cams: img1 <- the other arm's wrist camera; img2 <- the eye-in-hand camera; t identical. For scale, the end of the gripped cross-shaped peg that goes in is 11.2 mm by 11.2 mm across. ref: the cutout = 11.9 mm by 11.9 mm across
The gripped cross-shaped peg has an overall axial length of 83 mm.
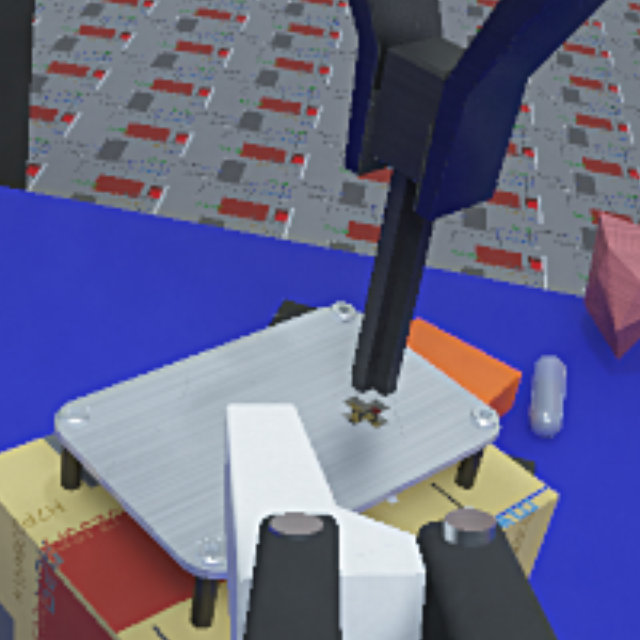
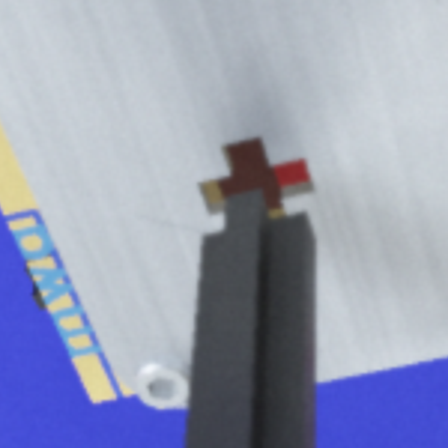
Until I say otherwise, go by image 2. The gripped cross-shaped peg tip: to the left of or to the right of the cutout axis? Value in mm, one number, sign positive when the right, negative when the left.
0.5

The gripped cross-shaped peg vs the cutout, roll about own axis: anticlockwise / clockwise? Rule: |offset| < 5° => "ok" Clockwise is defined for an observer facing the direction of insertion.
ok

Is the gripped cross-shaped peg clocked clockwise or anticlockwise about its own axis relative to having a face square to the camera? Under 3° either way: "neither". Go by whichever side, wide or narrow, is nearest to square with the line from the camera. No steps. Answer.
anticlockwise

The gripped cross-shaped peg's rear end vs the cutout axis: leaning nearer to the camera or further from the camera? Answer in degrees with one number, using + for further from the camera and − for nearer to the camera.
0
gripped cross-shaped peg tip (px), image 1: (373, 382)
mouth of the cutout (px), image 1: (365, 411)
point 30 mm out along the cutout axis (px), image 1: (389, 306)
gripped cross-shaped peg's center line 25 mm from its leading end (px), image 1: (392, 292)
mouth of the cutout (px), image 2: (256, 187)
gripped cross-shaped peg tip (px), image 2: (258, 237)
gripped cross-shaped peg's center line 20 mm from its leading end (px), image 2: (253, 361)
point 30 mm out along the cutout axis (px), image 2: (247, 369)
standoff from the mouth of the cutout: 8.3 mm
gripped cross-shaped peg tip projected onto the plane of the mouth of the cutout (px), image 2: (260, 191)
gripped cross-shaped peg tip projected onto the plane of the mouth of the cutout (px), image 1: (366, 410)

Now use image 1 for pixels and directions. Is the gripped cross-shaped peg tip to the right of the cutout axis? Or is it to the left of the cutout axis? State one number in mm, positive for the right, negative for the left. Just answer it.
0.1

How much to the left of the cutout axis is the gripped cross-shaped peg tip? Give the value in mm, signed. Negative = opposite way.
-0.1

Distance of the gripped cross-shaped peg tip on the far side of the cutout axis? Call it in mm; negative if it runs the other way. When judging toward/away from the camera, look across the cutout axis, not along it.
0.7

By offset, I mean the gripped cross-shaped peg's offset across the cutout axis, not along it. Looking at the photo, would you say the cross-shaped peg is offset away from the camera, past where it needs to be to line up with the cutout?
Yes

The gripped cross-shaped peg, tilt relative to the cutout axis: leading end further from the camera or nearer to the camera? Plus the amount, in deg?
0°
